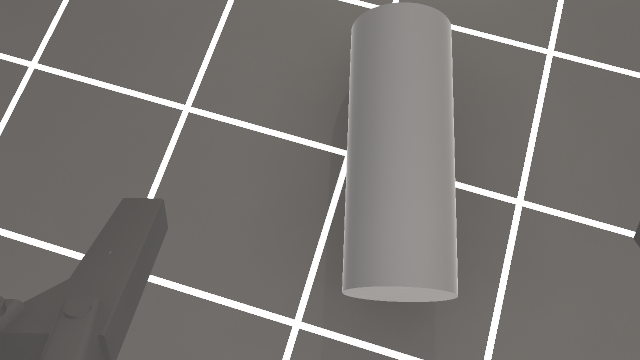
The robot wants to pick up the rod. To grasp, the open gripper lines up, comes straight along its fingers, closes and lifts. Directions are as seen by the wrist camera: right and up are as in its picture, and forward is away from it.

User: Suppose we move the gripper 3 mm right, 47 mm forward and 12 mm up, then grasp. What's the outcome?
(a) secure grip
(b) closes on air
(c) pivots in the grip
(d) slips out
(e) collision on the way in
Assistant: a

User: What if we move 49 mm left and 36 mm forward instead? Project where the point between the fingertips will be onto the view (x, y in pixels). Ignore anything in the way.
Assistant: (217, 211)

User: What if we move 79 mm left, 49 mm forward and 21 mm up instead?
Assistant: (130, 142)

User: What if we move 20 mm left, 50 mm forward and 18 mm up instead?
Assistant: (315, 152)
